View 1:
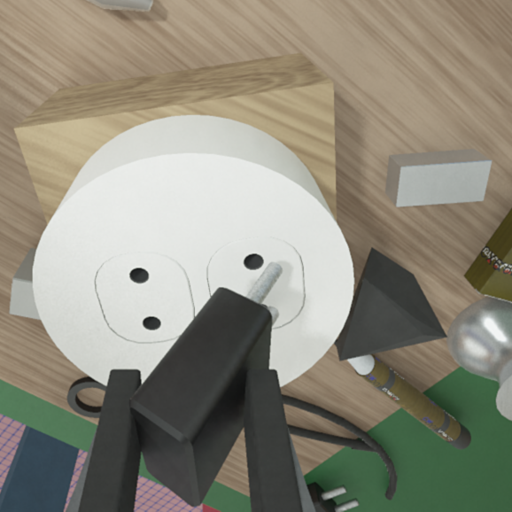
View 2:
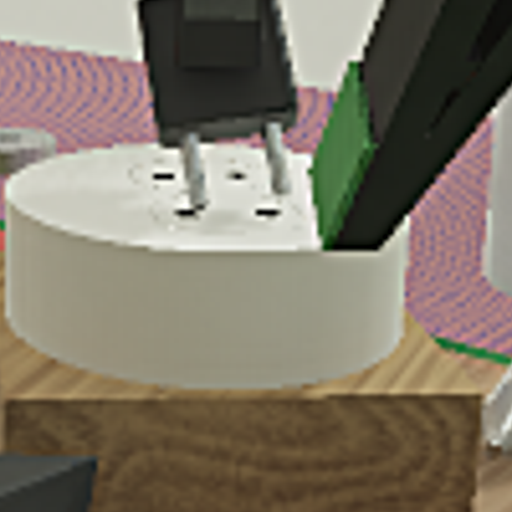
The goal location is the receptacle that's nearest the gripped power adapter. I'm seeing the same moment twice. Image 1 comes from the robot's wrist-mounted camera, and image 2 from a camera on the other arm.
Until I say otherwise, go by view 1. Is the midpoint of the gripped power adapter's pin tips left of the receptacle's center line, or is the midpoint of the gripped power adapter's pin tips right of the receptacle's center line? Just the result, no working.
Right
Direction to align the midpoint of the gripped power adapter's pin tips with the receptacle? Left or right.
Left
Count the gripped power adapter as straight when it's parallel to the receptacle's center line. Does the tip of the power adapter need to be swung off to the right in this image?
No.
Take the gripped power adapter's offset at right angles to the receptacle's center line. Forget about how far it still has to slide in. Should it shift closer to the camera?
No
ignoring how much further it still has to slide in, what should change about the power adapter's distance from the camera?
make it farther
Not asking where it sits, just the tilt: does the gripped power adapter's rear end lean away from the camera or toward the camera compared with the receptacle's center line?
Away
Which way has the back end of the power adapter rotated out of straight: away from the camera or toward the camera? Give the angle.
Away from the camera, 3°
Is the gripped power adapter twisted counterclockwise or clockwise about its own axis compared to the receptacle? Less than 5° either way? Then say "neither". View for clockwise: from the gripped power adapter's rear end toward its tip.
Clockwise
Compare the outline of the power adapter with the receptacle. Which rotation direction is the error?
Clockwise
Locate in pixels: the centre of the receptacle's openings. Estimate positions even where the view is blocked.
[256, 287]
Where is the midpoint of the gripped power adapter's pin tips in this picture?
[275, 289]
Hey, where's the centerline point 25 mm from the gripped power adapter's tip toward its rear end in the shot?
[231, 356]
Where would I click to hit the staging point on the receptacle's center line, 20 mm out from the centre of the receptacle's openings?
[265, 338]
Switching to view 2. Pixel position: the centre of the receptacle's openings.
[227, 213]
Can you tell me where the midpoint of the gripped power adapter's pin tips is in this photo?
[241, 202]
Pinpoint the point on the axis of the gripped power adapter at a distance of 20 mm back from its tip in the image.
[226, 121]
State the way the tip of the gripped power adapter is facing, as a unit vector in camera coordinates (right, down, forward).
[0.10, 0.93, -0.35]
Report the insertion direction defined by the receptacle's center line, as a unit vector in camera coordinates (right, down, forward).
[0.01, 0.97, 0.24]
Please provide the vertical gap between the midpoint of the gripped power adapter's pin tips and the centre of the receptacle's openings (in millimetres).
4.2
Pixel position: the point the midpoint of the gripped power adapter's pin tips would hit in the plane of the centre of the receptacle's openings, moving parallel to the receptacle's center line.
[240, 219]
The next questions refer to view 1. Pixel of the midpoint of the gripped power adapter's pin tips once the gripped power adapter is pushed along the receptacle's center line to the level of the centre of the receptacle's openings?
[272, 280]
